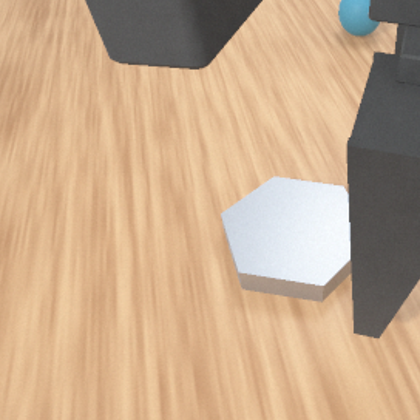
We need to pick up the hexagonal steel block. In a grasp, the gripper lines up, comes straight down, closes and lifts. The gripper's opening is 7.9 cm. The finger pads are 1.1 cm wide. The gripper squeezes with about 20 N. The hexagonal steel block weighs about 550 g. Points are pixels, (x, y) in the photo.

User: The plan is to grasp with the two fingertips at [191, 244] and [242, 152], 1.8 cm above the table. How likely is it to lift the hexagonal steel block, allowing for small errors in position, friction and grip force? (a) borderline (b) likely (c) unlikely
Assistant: c
